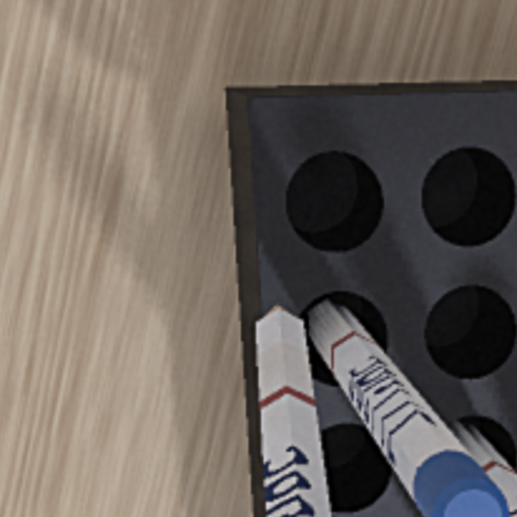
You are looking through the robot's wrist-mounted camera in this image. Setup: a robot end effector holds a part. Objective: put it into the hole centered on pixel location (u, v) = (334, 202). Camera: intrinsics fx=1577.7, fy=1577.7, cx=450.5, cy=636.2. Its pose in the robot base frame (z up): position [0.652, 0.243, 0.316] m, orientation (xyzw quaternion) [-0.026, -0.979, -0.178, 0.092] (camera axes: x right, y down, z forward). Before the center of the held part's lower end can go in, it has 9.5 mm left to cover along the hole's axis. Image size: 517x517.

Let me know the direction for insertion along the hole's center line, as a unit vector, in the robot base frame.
[0.00, 0.00, -1.00]
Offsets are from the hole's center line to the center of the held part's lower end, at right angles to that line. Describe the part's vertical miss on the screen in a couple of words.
Too far down
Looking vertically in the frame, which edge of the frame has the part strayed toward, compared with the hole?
The bottom edge
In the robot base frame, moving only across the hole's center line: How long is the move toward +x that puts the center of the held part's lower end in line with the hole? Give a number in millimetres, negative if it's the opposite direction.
-10.8
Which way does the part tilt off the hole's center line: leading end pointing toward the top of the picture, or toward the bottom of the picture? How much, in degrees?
Up, 8°
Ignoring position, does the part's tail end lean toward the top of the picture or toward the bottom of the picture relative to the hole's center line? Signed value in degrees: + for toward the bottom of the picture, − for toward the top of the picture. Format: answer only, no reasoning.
8
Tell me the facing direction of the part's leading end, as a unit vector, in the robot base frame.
[-0.07, -0.14, -0.99]
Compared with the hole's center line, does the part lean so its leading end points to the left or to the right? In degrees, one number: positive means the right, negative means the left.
4
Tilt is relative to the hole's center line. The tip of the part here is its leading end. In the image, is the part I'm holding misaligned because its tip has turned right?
Yes
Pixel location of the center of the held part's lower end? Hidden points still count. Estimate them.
(277, 307)
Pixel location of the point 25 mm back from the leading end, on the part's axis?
(282, 359)
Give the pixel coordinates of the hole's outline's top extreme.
(333, 150)
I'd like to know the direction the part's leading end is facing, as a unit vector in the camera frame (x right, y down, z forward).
[-0.12, -0.48, 0.87]
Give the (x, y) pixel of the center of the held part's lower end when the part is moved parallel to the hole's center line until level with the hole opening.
(272, 298)
